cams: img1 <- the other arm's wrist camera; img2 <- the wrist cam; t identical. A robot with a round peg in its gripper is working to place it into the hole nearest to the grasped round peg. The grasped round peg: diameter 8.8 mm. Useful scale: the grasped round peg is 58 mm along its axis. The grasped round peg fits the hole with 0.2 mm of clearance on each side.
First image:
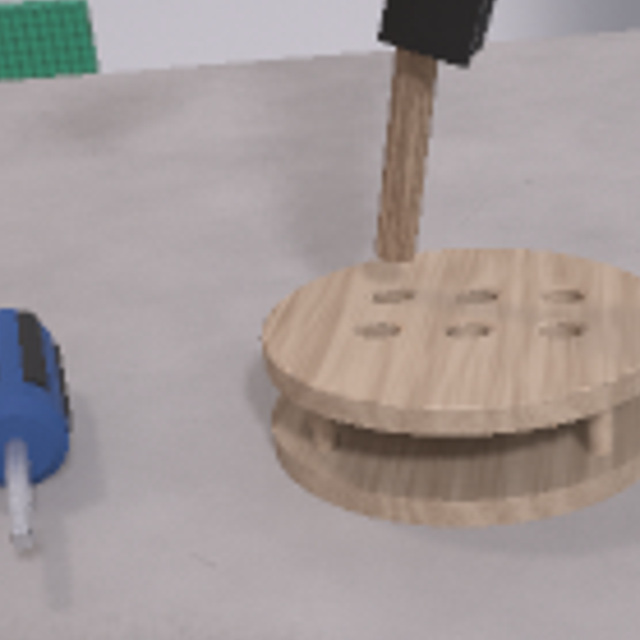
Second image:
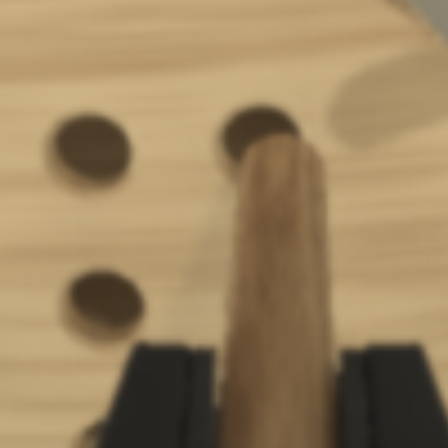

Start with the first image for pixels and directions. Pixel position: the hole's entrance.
(391, 294)
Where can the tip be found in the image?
(394, 255)
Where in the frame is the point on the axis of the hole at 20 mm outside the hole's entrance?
(385, 204)
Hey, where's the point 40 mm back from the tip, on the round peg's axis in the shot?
(415, 66)
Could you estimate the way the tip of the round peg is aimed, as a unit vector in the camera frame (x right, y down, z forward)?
[-0.12, 0.83, 0.54]
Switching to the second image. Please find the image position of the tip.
(282, 172)
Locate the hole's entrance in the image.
(261, 146)
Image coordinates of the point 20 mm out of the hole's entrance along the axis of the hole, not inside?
(260, 193)
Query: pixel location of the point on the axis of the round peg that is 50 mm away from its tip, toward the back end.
(277, 440)
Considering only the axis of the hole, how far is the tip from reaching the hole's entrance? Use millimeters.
8 mm
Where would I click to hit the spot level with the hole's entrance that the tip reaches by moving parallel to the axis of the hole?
(281, 154)
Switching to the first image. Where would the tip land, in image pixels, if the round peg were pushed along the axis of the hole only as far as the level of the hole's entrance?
(397, 291)
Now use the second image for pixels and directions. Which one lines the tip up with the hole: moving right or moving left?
left
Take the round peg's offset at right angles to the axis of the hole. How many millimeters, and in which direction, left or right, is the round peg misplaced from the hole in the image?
2 mm, right
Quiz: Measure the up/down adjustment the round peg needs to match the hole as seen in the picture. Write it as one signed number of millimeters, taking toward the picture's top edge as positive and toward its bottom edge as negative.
+1 mm
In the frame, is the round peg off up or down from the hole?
down
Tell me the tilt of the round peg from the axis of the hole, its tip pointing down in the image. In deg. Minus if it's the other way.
-10
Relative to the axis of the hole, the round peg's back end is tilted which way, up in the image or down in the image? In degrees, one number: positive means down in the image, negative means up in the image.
10
